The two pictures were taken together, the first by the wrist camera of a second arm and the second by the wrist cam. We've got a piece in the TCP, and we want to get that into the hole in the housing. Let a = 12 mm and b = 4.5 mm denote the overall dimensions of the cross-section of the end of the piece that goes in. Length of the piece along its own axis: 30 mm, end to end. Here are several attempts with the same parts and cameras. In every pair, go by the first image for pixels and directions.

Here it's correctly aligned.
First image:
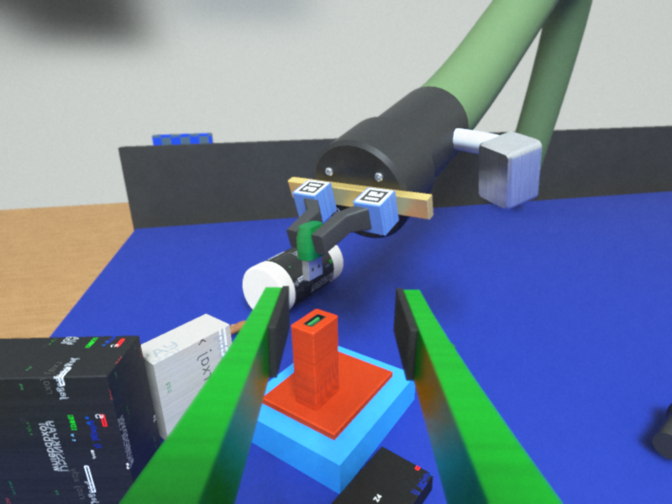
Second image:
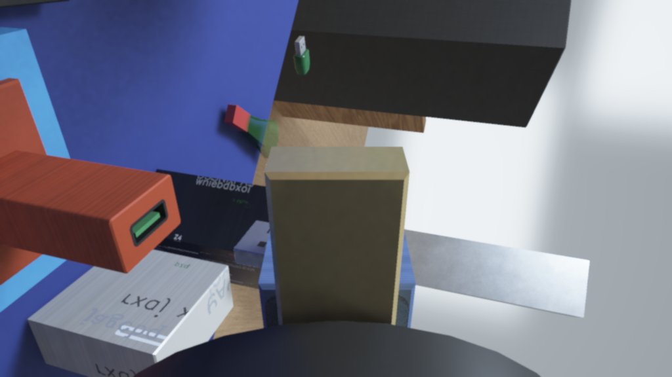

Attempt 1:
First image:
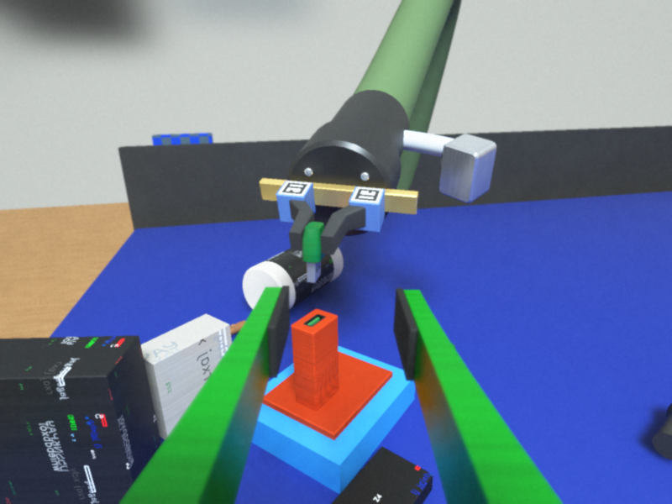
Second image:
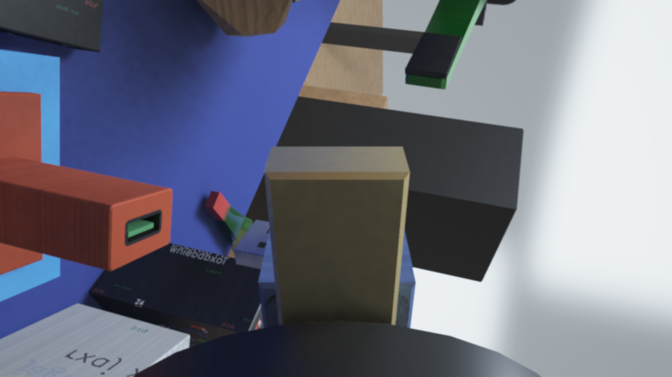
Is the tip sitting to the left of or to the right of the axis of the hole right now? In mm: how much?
Right, 0.5 mm
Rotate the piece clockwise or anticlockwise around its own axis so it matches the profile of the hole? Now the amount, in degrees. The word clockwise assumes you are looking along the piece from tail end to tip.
Clockwise, 22.5 deg
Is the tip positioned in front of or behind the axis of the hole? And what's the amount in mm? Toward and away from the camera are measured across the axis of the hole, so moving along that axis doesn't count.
In front, 2.2 mm
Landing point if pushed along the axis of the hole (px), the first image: [315, 322]
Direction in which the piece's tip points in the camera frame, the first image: [-0.03, 0.94, 0.35]
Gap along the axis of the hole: 27.0 mm
